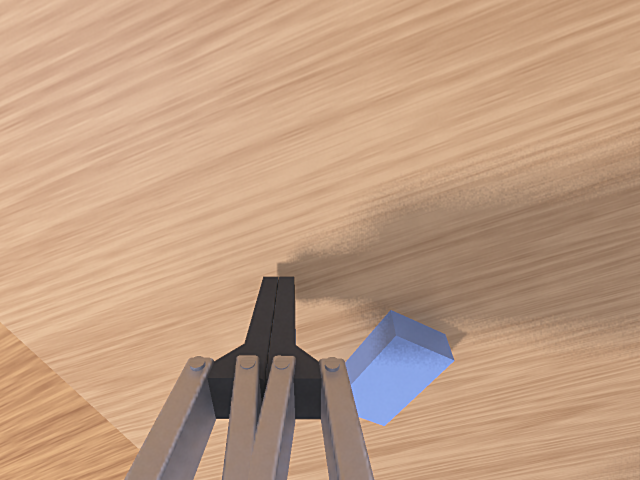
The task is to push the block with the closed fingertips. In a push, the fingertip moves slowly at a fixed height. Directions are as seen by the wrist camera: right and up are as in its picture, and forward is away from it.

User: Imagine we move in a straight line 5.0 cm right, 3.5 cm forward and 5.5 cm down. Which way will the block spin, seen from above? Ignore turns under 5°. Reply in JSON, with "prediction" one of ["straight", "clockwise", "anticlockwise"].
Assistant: {"prediction": "anticlockwise"}
